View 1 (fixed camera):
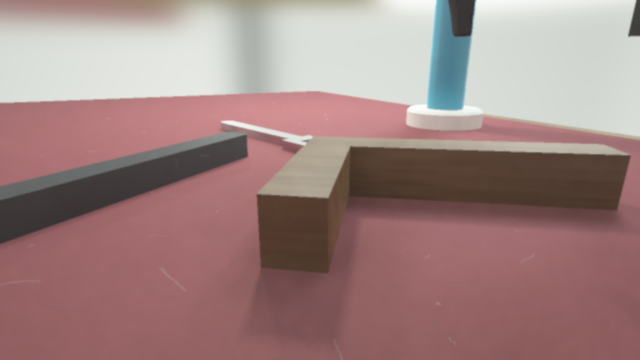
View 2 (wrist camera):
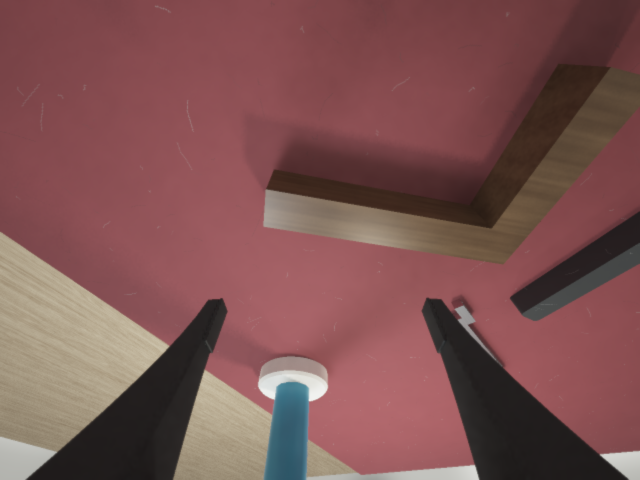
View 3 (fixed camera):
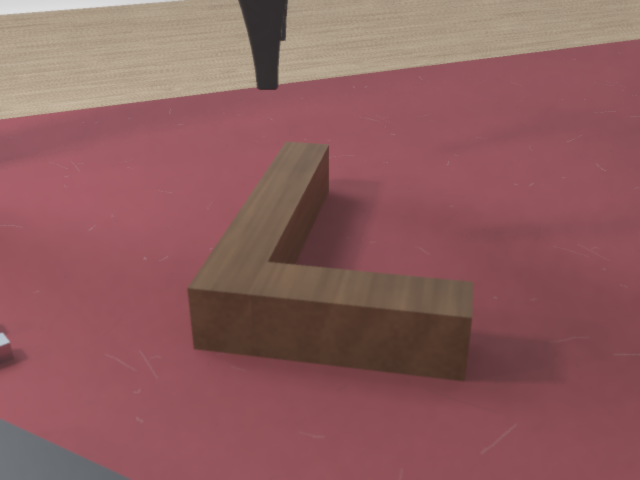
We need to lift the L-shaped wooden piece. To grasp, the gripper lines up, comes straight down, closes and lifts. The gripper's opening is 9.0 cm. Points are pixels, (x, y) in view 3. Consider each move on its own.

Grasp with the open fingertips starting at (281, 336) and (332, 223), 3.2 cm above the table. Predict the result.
The fingers miss it, and close on air.

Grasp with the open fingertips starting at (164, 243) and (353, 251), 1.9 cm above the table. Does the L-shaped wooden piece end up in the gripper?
Yes

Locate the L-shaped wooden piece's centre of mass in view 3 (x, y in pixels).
(299, 255)

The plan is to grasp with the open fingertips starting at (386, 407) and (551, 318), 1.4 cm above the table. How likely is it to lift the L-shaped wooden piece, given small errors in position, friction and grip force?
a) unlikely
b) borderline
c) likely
a

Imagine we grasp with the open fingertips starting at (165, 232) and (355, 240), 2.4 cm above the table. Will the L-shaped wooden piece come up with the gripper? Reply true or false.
true

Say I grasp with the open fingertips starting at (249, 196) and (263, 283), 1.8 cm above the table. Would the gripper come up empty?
Yes

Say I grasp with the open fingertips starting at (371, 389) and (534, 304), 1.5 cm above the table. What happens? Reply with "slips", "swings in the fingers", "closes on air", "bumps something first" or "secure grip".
slips

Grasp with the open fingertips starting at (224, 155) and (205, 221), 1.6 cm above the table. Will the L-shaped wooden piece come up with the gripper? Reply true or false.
false

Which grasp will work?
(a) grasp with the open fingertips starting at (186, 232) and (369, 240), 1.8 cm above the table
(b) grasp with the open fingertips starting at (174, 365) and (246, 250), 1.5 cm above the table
(a)

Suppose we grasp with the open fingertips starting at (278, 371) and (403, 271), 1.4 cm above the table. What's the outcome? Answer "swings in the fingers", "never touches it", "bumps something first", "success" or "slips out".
swings in the fingers
